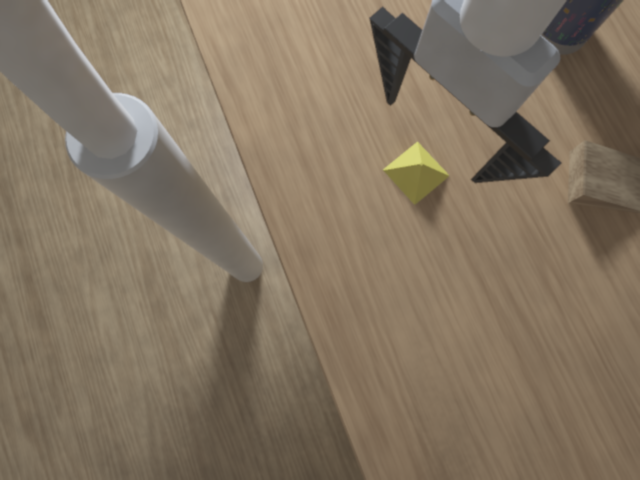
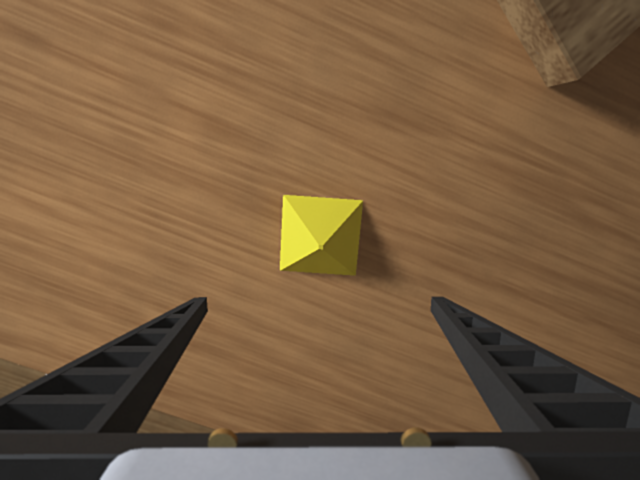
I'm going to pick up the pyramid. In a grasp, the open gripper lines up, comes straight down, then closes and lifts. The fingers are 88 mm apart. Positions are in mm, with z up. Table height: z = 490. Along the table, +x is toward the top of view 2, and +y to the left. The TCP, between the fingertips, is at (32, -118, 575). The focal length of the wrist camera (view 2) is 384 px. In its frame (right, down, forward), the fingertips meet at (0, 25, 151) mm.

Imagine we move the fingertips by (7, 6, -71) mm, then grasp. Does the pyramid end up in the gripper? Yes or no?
No

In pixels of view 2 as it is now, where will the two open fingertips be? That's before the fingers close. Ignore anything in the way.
(230, 241) and (385, 241)

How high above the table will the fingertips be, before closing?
15 mm

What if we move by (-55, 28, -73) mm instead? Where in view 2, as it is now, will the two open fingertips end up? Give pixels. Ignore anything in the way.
(201, 338) and (344, 338)

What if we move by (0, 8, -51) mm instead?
(218, 263) and (387, 263)

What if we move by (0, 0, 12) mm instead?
(198, 317) and (440, 317)

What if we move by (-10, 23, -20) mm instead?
(170, 307) and (365, 307)
